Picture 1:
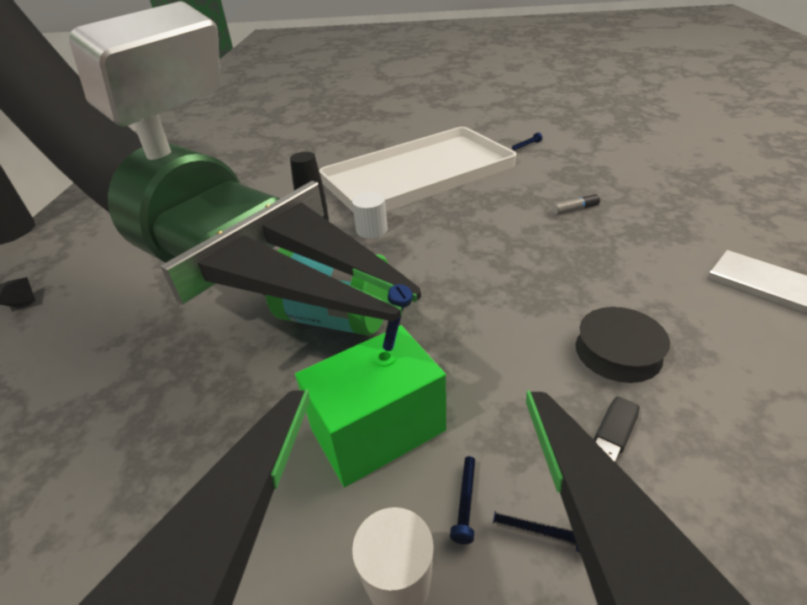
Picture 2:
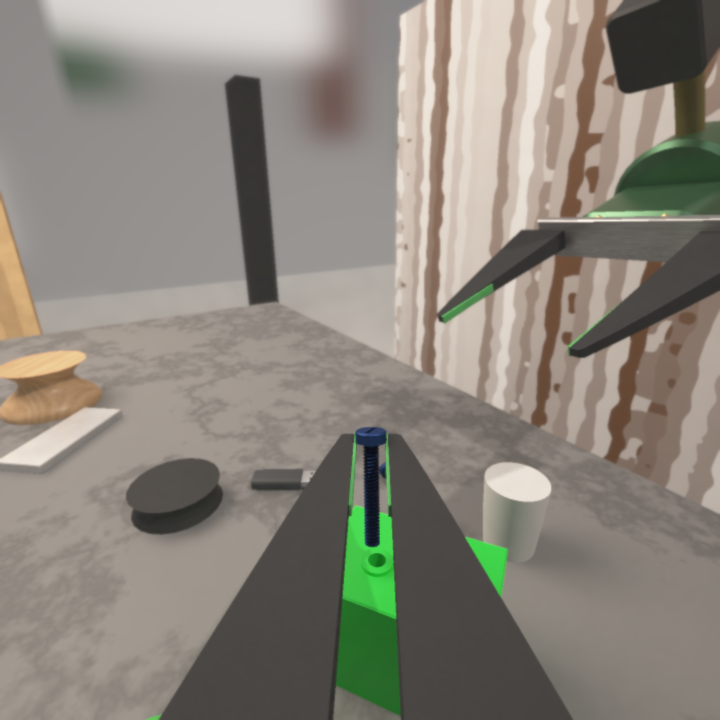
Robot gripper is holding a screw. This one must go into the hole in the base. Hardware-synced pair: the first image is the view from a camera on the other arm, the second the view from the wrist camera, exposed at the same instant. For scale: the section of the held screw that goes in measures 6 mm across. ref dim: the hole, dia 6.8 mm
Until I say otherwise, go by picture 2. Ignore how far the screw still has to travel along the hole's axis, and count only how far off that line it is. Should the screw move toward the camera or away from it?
toward
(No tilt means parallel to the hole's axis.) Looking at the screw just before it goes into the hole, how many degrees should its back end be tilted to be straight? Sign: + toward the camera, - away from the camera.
+15°
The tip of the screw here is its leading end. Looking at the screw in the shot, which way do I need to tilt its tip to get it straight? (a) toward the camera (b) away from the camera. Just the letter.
b
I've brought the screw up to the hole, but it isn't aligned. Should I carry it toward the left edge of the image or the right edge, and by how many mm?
The right edge, 1.8 mm
